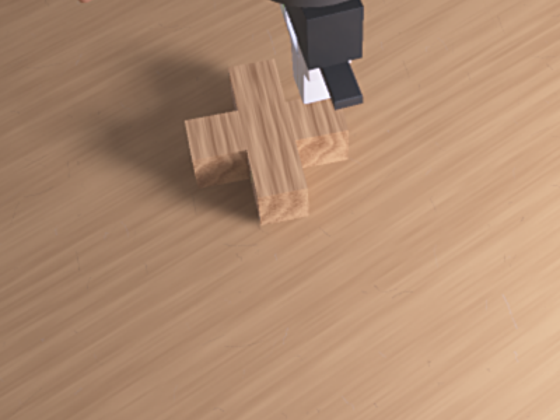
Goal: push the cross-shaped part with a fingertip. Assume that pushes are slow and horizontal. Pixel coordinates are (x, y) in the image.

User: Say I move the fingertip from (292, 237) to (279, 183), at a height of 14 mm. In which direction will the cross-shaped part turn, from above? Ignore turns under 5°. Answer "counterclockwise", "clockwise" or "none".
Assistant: none
